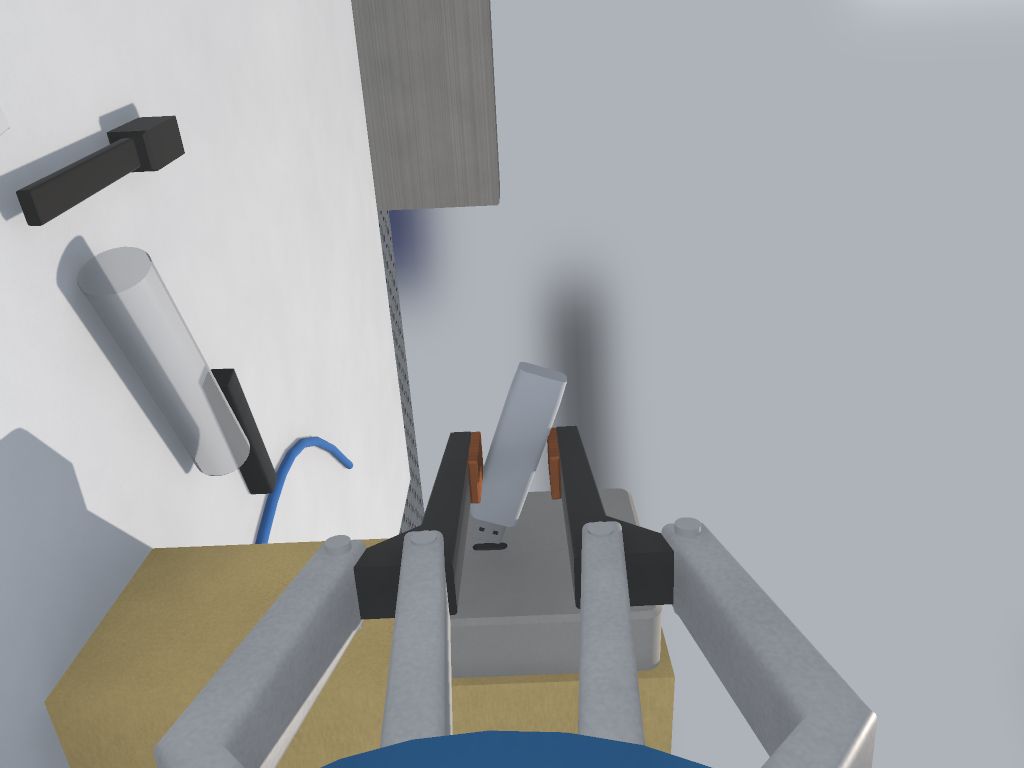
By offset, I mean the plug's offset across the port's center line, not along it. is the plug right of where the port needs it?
no

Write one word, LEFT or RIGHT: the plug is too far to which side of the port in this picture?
LEFT

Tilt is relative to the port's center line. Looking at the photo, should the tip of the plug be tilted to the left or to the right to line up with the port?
To the right.
